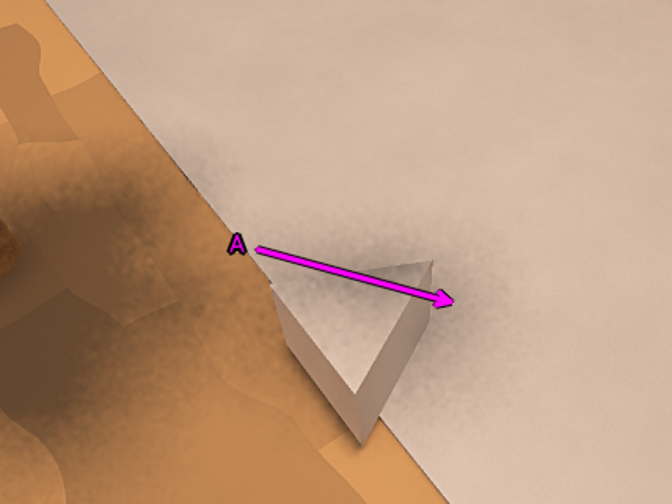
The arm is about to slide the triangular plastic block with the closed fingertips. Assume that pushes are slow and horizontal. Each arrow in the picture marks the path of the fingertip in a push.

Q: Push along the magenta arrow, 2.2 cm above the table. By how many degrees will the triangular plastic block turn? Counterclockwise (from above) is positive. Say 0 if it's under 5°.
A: -23
